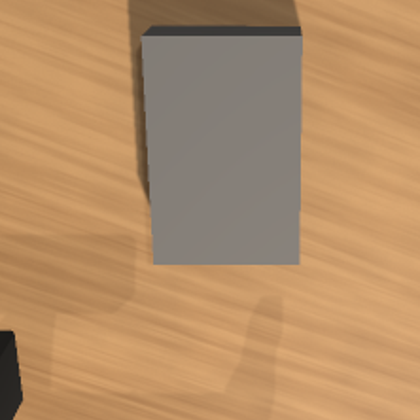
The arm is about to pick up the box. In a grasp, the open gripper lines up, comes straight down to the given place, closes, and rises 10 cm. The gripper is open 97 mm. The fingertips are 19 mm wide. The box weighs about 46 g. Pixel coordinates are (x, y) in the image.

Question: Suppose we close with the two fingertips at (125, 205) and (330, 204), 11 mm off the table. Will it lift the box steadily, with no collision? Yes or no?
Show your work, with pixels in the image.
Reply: Way in: clear.
The fingers overlap it by 15 mm from their tips.
Width at the pads: 67 mm
Once gripped, the pads press on it head-on.
Weight: about 46 g
Center of mass: (226, 146), 30 mm horizontally from the middle of where it's gripped
The pads can hold that.
Answer: Yes
